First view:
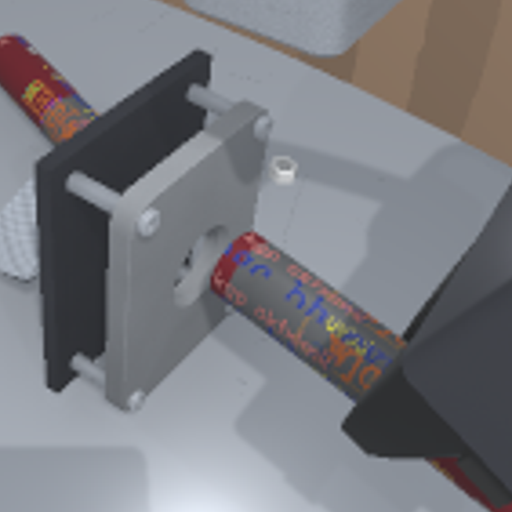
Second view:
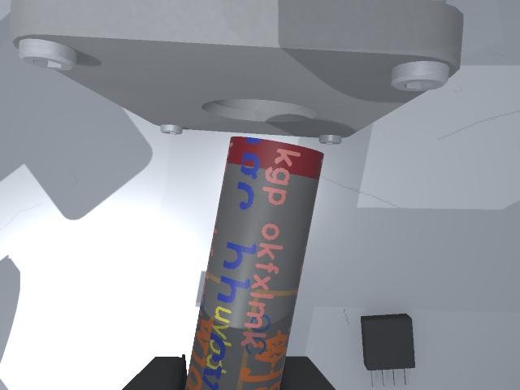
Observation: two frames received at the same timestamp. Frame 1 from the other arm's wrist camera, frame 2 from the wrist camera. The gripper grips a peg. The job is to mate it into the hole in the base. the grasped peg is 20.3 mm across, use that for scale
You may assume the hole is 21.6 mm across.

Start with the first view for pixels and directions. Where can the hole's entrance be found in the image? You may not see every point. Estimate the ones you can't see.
(201, 266)
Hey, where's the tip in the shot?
(235, 263)
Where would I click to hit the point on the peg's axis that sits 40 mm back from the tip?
(350, 349)
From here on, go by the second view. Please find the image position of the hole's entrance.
(259, 112)
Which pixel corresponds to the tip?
(277, 146)
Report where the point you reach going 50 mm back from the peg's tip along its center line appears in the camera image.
(235, 371)
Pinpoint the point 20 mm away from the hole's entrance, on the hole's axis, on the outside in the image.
(252, 201)
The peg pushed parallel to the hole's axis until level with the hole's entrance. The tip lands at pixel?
(279, 110)
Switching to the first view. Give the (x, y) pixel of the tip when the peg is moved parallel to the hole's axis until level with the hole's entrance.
(212, 249)
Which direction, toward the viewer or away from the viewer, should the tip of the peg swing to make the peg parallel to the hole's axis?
toward
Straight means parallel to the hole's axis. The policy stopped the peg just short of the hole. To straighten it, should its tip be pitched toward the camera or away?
Its tip should be pitched toward the camera.
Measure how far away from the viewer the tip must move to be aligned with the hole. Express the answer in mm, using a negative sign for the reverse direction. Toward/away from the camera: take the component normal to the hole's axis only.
0
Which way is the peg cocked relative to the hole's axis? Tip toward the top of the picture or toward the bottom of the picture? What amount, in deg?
up, 5°
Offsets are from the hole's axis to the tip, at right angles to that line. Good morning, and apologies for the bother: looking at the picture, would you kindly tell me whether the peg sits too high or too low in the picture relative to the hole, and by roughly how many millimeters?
Too high, by 5 mm
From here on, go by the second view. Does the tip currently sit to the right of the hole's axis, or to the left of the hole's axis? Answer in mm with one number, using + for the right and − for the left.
4
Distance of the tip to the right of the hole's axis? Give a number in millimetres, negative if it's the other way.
4
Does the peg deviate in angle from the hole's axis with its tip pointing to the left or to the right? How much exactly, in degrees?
right, 7°
